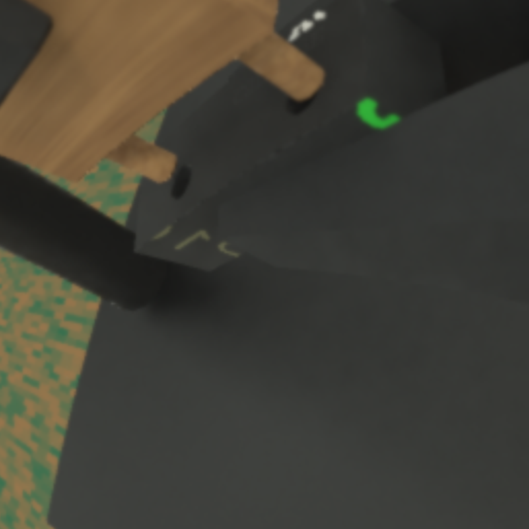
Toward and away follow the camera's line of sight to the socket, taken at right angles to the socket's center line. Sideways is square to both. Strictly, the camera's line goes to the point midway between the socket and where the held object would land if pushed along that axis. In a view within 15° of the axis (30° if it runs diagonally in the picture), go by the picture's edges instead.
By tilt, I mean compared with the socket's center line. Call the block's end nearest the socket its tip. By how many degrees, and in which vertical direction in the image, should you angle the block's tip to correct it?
8° up

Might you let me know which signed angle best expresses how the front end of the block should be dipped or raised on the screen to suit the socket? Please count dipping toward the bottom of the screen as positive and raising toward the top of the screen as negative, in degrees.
-8°

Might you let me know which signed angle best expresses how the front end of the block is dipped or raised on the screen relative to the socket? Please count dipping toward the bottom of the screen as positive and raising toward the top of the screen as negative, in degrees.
+8°

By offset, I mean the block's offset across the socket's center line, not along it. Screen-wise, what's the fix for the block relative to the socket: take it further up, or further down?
Take it further down on the screen.

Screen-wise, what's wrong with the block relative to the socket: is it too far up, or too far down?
It's too far up on the screen.

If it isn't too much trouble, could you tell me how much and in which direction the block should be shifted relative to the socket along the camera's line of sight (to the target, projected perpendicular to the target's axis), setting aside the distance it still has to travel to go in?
1.9 mm away from the camera
